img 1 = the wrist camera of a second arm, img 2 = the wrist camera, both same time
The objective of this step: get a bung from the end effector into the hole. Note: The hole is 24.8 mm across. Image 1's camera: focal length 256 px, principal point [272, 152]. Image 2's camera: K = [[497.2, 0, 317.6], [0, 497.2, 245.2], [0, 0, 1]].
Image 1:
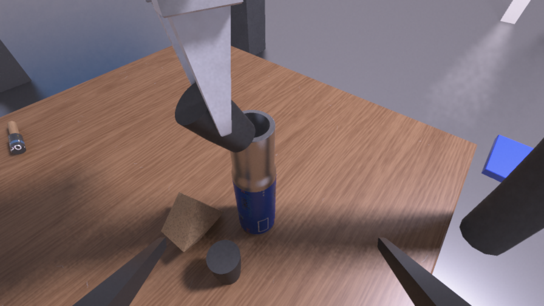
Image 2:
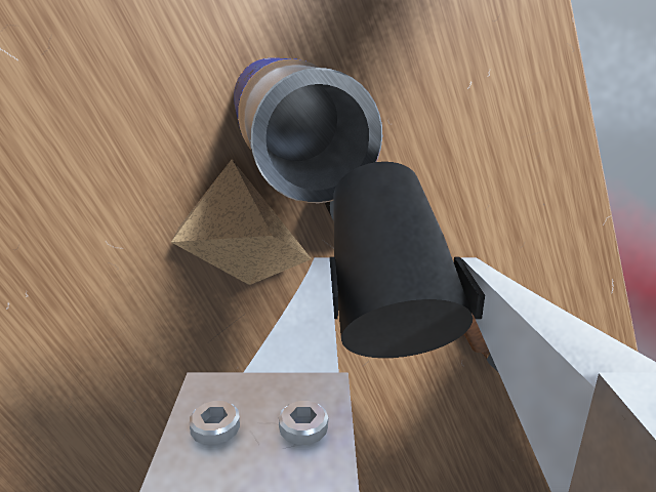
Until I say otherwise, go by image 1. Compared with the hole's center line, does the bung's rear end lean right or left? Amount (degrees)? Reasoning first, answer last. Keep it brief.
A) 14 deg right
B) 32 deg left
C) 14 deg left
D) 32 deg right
Leading end at [240, 136]
30 mm back along its center line: [204, 108]
If it were straight, that would be at [235, 92]
The difference has a component of 33.1 px left
At about 2.05 px/mm, that's 33.1 / 2.05 = 16.1 mm
Its rear end leans asin(16.1 / 30) = 32° that way, so its leading end points right
So: B
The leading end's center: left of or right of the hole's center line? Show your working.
Leading end at [240, 136], hole at [250, 124]
Gap along the axis ≈ 5.9 mm
Pushed straight in, it lands at [241, 143]
Its miss has a component of 10.9 px left
Scale that way ≈ 1.62 px/mm
Offset = 10.9 / 1.62 = 6.7 mm
So: Left
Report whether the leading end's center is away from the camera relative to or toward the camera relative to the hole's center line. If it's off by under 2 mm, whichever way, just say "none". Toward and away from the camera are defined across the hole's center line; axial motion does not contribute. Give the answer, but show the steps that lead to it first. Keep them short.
Image 1: leading end at [240, 136], hole at [250, 124]
Image 2: leading end at [376, 192], hole at [318, 139]
Let g be the gap along the axis, d the offset away from image 1's camera, and s the offset to the right in image 1
s ≈ -6.8 mm
In image 1 it looks -6.4 mm out along the axis: 0.76 g + 0.65 d + 0.02 s = -6.4
In image 2 it looks 18.6 mm out along the axis: 0.23 g - 0.91 d - 0.35 s = 18.6
Solving: g = 5.8 mm, d = -16.4 mm
So: Toward
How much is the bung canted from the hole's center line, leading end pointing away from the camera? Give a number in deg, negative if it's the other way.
10
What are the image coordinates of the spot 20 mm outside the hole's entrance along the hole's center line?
[248, 98]
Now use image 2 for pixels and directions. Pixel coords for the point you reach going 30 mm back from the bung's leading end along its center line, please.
[400, 302]
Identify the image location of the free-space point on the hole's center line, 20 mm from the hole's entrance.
[336, 154]
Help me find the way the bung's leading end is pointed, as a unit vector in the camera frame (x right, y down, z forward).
[-0.10, -0.81, 0.57]
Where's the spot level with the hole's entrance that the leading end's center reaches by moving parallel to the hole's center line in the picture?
[369, 186]
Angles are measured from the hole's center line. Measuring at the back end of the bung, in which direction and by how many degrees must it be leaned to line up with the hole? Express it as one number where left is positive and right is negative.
-3°
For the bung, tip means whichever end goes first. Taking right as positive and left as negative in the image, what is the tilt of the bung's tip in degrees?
3°
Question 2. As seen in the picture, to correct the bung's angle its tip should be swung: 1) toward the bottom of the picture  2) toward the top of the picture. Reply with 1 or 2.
1
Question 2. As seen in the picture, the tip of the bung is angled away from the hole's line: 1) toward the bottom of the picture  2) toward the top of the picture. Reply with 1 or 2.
2
